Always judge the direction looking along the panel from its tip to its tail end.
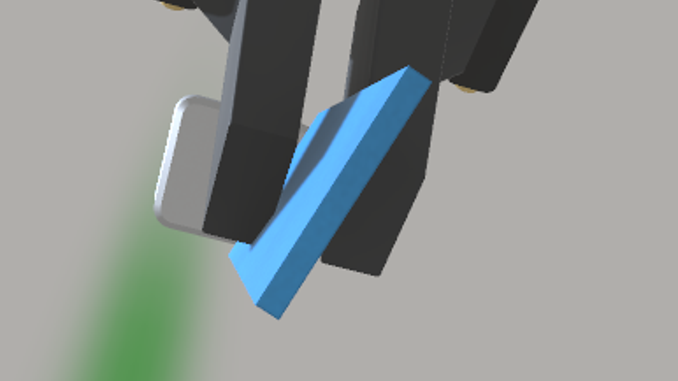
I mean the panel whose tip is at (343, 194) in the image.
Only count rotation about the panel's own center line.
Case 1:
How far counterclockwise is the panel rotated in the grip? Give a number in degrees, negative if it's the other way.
-19
